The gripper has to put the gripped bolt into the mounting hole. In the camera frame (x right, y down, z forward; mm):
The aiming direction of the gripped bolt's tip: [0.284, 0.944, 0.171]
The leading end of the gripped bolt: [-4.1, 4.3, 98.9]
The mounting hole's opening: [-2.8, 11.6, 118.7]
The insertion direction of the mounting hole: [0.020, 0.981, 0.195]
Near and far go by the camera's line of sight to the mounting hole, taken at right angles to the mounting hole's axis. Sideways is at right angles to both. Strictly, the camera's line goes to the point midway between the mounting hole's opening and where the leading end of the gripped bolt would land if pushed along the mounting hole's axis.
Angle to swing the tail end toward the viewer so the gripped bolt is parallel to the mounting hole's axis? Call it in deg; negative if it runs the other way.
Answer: +2
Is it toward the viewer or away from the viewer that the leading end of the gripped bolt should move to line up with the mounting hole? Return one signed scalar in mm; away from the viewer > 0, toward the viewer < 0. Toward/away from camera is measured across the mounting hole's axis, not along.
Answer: +18.0
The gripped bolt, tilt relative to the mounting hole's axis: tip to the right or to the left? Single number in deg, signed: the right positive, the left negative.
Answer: +15
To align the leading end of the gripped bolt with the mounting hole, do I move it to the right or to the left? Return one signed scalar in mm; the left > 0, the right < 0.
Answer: -1.8
